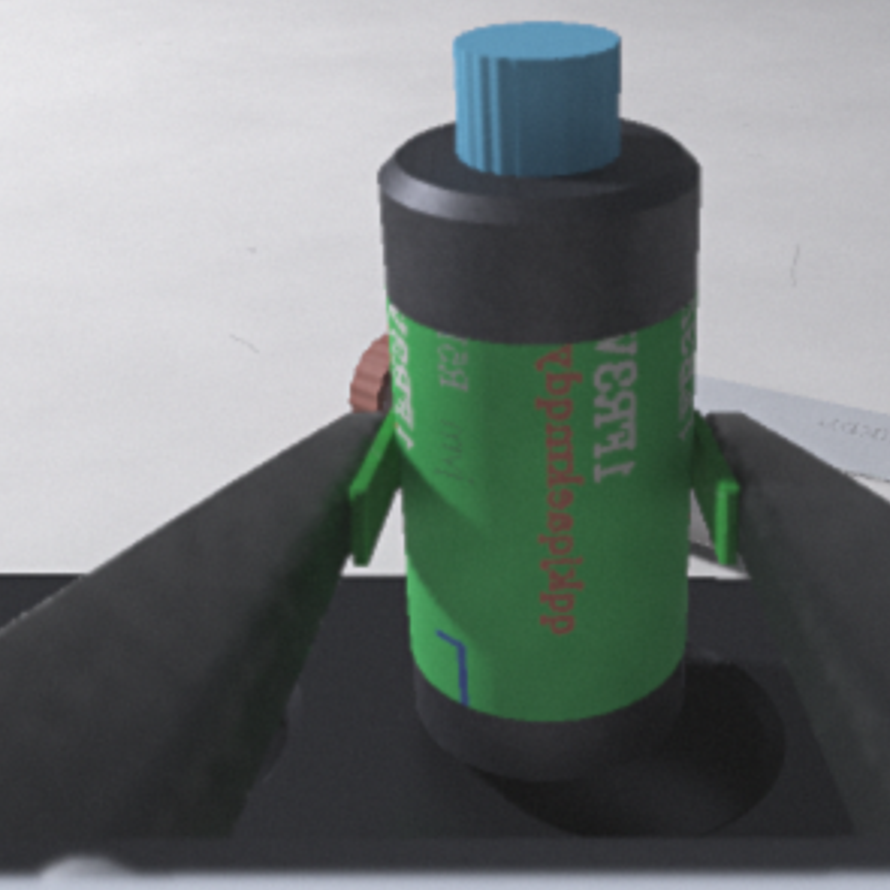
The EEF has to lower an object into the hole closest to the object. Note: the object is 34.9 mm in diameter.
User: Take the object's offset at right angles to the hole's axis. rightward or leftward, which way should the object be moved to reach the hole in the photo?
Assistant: rightward
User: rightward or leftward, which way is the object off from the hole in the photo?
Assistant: leftward
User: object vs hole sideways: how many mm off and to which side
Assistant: 10.4 mm, left
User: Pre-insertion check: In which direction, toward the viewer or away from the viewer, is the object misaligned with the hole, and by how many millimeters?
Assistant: Away from the viewer, 3.2 mm
